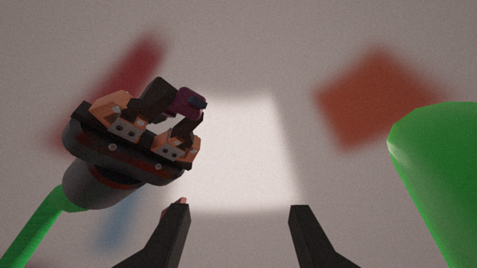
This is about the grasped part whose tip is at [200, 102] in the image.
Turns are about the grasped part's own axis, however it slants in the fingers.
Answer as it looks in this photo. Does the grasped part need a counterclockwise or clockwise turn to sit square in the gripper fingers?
clockwise
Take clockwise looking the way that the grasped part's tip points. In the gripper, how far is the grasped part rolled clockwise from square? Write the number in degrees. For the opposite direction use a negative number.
8.8
